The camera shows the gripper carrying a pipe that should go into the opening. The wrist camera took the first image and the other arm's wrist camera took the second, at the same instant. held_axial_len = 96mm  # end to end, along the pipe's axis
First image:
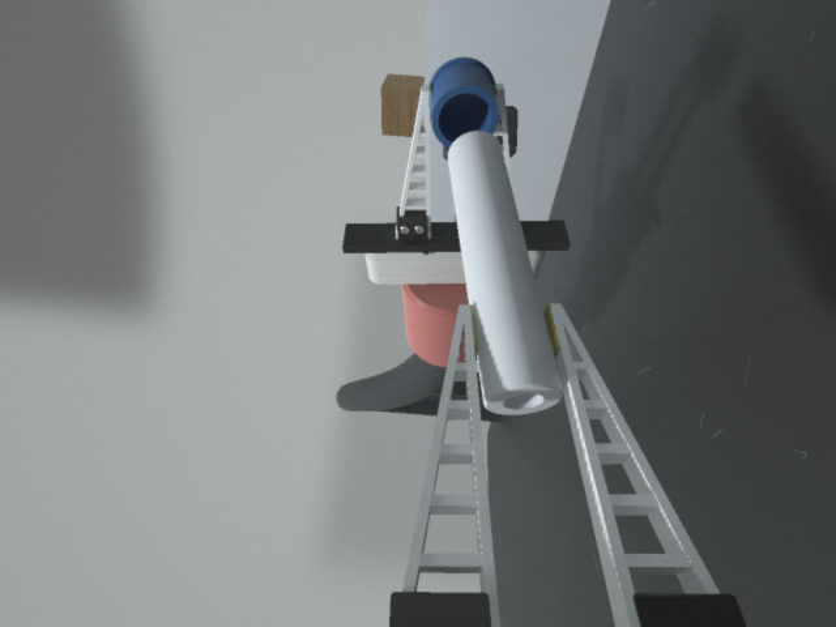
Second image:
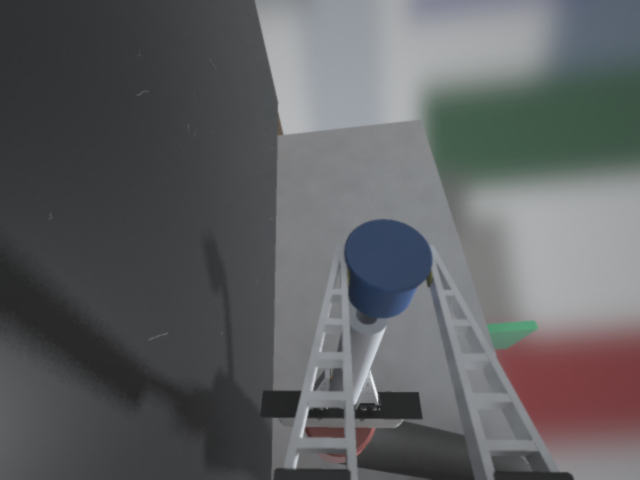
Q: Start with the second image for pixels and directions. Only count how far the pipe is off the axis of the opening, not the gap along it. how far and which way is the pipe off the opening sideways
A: 2 mm left
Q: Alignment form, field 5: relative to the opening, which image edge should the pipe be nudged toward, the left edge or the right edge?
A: Right edge
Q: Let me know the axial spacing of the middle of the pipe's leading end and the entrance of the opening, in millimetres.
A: 25
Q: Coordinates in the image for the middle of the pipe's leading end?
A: x=366, y=314
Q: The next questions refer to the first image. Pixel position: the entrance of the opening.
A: x=464, y=120
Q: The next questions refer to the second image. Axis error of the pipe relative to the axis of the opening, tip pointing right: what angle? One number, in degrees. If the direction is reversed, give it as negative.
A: 1
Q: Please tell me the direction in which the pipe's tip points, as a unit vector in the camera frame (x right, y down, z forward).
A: [0.06, -0.70, -0.71]
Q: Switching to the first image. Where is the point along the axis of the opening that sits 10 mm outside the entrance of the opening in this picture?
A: x=466, y=132
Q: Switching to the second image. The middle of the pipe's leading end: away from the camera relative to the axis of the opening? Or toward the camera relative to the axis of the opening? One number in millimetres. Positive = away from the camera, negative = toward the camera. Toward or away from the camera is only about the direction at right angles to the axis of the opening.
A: -1
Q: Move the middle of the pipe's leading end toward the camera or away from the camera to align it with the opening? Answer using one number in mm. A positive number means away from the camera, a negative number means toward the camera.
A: 1
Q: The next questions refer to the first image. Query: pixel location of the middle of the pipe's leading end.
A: x=474, y=154
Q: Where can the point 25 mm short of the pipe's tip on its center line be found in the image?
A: x=484, y=202
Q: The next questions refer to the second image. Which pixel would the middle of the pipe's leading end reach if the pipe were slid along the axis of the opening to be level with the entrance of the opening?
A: x=373, y=288
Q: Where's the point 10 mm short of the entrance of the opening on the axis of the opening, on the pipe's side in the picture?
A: x=375, y=298
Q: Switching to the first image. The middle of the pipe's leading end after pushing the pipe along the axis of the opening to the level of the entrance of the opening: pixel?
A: x=470, y=122
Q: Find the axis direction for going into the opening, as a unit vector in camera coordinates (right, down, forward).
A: [0.01, -0.76, 0.65]
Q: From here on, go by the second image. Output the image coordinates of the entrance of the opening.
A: x=378, y=286
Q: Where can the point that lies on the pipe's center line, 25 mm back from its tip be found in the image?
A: x=358, y=341
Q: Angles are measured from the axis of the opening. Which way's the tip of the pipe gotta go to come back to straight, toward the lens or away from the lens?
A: Toward
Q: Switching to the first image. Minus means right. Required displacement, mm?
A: 2 mm
